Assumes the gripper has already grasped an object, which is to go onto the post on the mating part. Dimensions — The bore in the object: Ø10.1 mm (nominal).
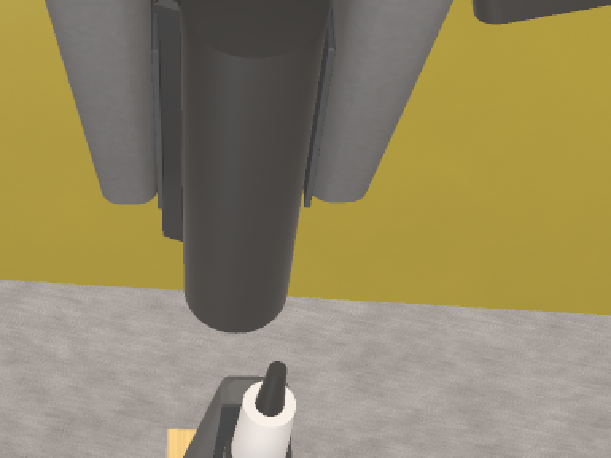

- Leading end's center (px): (235, 288)
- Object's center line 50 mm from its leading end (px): (254, 12)
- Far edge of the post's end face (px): (279, 361)
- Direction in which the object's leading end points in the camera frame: [0.03, 0.48, 0.88]
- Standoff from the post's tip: 27.8 mm
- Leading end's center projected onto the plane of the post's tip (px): (217, 397)
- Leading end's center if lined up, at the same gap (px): (304, 257)
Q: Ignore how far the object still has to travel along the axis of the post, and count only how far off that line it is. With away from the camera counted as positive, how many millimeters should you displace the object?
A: 6.8 mm
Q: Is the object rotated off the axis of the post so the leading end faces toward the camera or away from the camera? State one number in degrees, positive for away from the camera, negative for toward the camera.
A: 5.8
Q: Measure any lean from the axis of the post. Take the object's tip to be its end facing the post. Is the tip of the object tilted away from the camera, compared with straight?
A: Yes
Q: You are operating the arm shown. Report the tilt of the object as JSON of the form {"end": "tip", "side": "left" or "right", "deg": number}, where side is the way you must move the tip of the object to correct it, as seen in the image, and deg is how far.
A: {"end": "tip", "side": "left", "deg": 2.4}
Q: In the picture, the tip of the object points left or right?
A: right
